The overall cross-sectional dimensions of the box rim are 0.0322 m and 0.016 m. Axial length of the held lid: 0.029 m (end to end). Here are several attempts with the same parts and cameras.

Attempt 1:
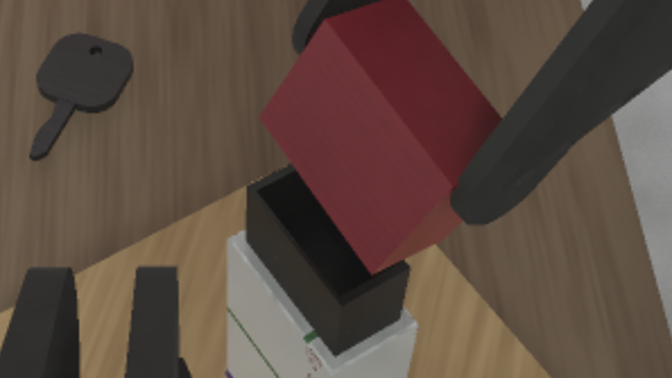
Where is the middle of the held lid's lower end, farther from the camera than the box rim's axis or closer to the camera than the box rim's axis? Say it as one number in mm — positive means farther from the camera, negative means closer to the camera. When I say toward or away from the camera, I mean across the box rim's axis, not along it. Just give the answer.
-1
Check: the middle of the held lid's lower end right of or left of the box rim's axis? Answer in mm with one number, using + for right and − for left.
3
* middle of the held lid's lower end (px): (350, 179)
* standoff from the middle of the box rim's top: 17 mm

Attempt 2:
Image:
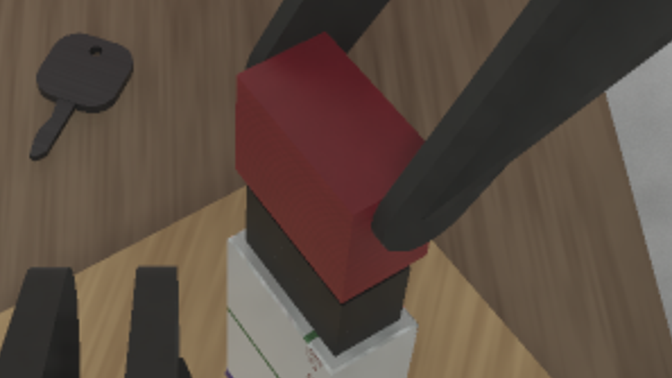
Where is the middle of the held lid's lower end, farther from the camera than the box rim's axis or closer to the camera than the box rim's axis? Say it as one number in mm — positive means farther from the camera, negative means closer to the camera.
0
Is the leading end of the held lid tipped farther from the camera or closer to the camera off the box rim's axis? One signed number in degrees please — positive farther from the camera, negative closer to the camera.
0
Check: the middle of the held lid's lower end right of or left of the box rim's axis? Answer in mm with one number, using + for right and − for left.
0
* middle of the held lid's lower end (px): (328, 211)
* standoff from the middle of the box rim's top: 5 mm

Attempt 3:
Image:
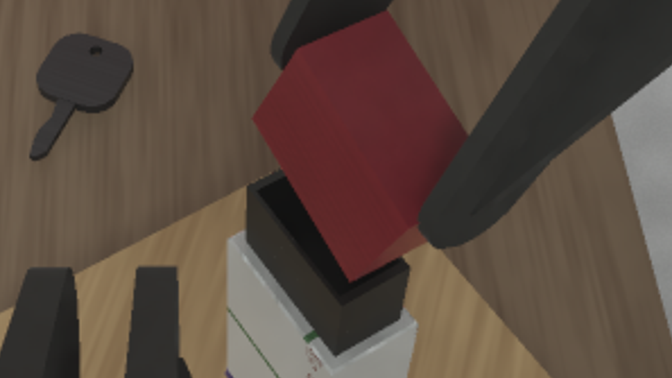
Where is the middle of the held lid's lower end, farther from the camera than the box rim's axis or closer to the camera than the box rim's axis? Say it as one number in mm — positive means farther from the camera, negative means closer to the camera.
3
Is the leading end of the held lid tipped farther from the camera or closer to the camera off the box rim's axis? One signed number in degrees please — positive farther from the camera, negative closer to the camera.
11
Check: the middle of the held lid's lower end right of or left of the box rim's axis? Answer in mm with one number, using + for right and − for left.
2
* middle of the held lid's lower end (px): (341, 179)
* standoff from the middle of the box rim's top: 12 mm

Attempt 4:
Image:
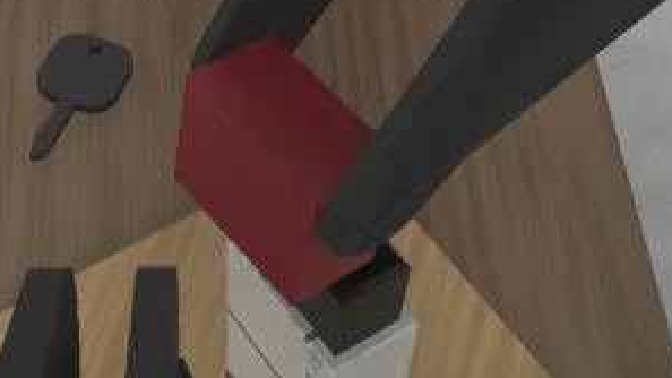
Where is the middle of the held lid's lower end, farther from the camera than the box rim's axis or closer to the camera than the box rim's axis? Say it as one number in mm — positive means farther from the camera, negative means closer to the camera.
-4
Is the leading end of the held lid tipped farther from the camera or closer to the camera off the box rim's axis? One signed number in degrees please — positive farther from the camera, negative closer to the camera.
-5
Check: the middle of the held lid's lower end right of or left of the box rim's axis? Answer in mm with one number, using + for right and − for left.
-11
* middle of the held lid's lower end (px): (271, 218)
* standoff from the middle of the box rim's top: 7 mm
